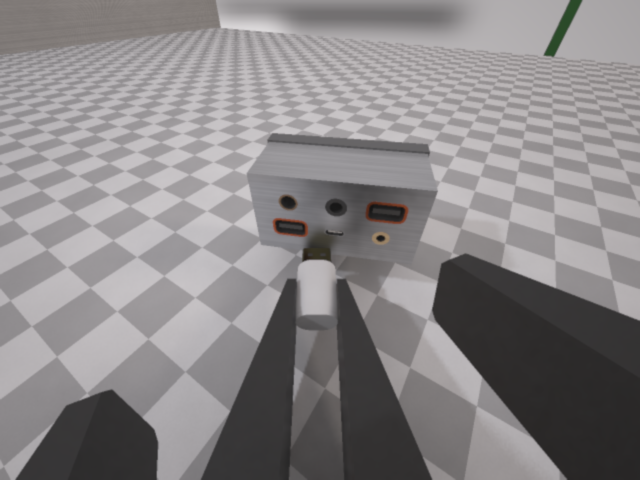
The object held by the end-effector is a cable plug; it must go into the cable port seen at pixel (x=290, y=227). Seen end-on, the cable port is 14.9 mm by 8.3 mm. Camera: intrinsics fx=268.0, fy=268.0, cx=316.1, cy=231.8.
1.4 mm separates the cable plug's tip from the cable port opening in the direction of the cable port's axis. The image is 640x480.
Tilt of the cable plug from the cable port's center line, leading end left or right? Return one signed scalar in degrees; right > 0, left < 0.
-10

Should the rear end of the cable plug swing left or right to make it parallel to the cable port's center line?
Left
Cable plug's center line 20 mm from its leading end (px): (316, 285)
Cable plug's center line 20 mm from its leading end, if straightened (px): (308, 284)

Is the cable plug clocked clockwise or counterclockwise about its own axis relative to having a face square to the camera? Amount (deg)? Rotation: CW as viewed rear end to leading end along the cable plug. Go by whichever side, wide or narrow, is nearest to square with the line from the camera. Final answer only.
0°
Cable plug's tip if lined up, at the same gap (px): (289, 229)
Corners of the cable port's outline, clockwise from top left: (274, 219), (305, 222), (305, 235), (276, 232)
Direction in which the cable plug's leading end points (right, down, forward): [0.00, -0.67, 0.74]

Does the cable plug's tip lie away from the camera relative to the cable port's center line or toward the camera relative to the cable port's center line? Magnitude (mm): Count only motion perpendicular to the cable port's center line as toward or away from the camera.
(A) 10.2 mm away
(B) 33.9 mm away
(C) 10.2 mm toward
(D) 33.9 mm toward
A

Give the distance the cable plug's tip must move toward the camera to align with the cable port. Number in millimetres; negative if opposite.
+10.2

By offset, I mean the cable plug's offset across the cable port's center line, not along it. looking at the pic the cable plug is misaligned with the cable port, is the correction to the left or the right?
to the left
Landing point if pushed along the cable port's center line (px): (317, 250)
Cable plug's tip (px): (316, 252)

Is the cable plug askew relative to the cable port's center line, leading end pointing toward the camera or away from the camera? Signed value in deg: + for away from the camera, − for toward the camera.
+3

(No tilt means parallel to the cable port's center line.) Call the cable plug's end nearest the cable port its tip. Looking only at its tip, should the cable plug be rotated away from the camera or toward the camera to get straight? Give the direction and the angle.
Toward the camera, 3°
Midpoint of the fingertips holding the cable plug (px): (316, 287)
